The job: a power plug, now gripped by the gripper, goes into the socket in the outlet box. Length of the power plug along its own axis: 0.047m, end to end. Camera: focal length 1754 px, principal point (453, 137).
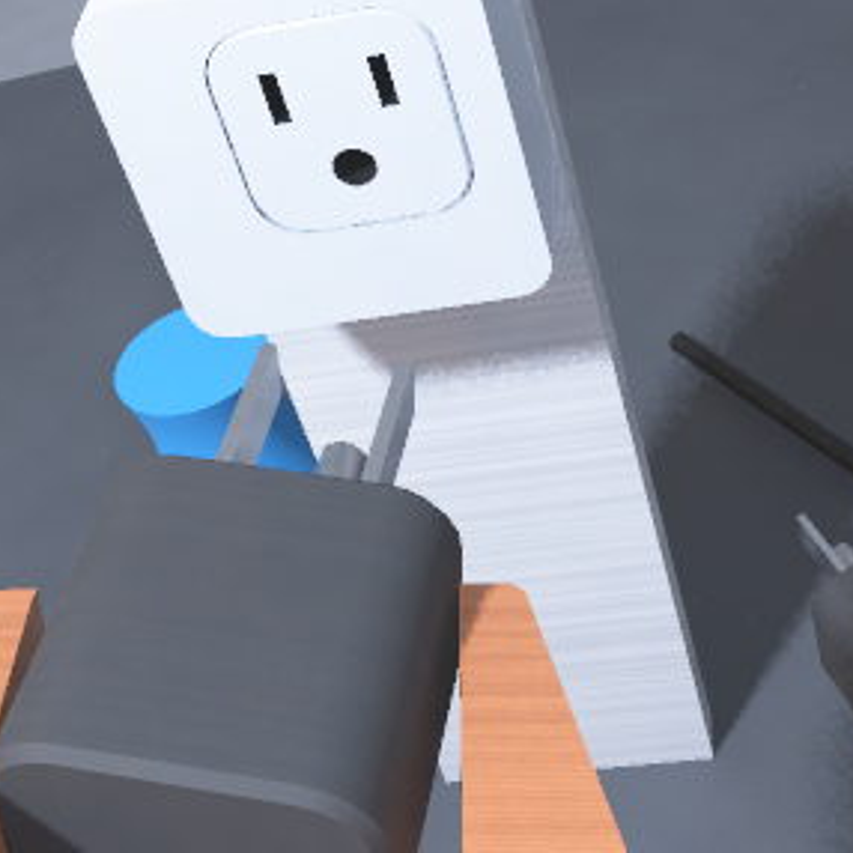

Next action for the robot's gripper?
Tilt the power plug's tail end 7° right and 3° to the near side, pivoting on its tip. Turn it 13° counterclockwise, as seen from its tail end. Move the power plug 5.2 mm left and 0.7 mm to the near side. Then guide it straight in.
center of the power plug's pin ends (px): (342, 412)
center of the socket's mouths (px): (341, 126)

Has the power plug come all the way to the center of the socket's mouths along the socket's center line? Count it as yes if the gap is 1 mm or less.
no
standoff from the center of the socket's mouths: 43.8 mm
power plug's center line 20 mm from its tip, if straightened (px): (316, 580)
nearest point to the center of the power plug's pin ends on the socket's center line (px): (288, 397)
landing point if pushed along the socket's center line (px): (385, 139)
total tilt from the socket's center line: 8°
